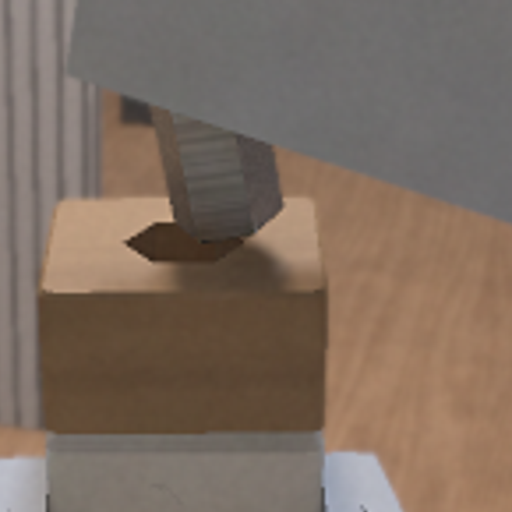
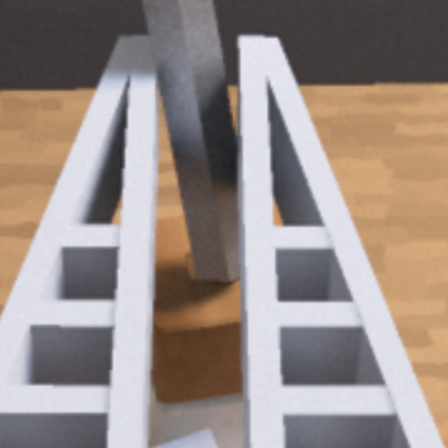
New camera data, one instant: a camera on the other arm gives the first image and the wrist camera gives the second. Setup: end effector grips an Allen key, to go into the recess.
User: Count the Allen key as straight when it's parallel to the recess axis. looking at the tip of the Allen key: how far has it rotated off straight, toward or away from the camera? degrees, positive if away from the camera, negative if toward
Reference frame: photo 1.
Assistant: +6°

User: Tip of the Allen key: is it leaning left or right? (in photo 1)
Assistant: Right.

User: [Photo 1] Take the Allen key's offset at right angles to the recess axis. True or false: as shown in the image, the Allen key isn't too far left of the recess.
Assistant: True

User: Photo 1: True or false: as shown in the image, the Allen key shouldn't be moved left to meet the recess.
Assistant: False

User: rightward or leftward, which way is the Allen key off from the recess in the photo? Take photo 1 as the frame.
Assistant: rightward

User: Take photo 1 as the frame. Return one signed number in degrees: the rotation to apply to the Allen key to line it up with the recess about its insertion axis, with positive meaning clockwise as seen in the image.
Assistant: -5
